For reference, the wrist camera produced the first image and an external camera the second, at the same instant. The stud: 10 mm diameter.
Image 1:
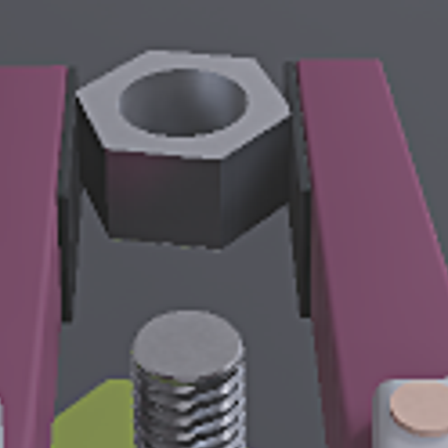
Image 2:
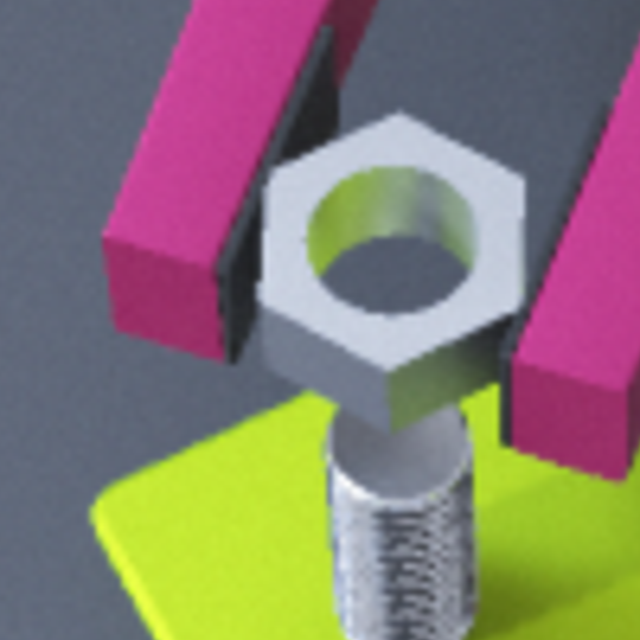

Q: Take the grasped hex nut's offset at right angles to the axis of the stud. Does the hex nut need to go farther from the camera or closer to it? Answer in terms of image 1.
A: Farther from the camera, by 0.9 mm.

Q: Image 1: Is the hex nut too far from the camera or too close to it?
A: Too close to the camera, by 0.9 mm.

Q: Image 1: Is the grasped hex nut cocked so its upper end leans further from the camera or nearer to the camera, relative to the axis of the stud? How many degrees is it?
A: 0 deg

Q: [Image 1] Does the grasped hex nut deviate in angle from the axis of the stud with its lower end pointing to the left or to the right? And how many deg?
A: 0 deg
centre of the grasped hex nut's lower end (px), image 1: [185, 191]
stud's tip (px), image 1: [187, 343]
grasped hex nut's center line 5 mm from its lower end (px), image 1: [183, 139]
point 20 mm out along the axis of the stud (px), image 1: [183, 141]
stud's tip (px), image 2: [398, 439]
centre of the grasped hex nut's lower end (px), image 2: [396, 308]
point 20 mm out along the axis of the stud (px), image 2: [390, 286]
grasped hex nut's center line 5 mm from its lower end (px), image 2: [394, 268]
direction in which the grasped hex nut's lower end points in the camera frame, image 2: [0.03, 0.51, 0.86]
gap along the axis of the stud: 15.8 mm
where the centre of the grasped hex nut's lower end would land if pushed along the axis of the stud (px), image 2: [401, 427]
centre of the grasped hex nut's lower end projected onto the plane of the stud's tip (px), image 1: [188, 350]
